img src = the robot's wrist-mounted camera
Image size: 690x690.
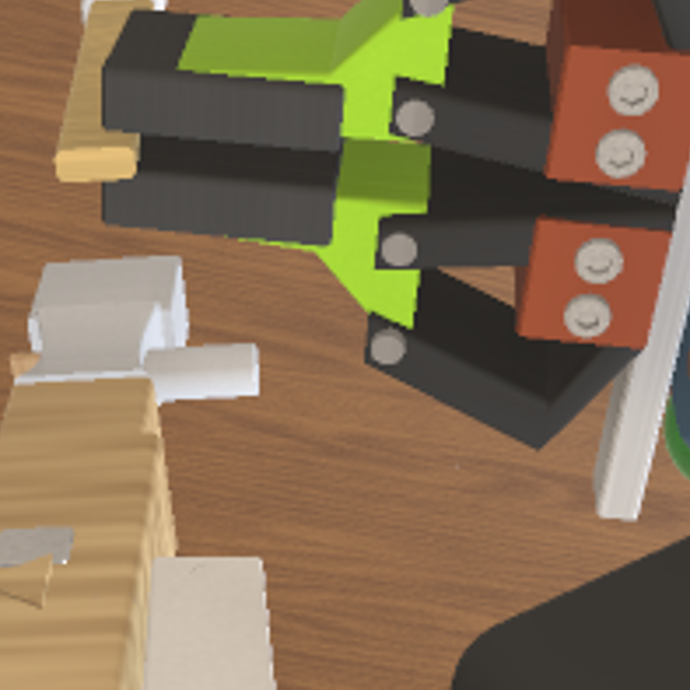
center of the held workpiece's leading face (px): (117, 295)
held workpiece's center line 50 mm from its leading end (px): (55, 577)
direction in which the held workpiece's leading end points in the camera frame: [0.04, -0.56, 0.83]
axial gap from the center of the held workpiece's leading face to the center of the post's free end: 29.5 mm
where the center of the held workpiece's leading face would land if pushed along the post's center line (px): (131, 182)
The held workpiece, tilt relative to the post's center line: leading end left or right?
right
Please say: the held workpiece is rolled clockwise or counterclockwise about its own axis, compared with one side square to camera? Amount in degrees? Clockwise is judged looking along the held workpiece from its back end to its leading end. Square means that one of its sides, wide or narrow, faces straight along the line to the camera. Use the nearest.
counterclockwise, 19°
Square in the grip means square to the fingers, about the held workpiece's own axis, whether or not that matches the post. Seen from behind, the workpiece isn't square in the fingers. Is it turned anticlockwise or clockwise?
anticlockwise
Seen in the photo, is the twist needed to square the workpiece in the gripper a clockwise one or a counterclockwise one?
It's a clockwise twist.
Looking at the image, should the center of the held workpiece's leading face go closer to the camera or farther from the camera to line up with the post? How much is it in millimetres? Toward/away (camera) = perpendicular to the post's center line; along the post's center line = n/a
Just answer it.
closer, 1.6 mm
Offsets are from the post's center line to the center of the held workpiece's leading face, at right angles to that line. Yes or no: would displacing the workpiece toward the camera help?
Yes
